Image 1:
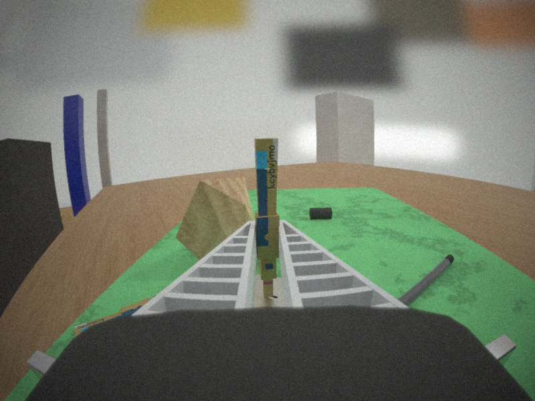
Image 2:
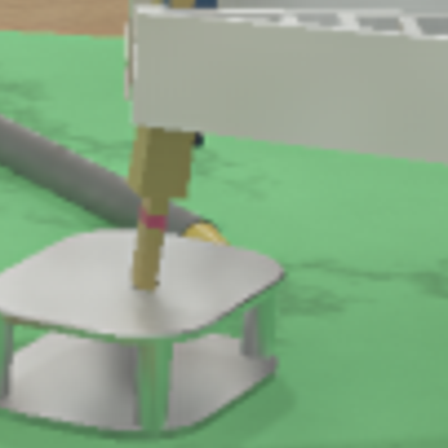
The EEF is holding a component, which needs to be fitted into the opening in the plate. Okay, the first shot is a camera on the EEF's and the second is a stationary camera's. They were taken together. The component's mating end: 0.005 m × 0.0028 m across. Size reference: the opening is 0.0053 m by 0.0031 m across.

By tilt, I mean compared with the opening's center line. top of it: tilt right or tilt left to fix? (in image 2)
left
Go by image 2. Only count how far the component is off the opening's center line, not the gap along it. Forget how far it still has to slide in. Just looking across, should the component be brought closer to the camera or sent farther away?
farther away
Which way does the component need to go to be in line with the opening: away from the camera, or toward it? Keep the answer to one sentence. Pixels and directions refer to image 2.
It needs to go away from the camera.
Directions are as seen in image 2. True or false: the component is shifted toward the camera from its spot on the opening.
True
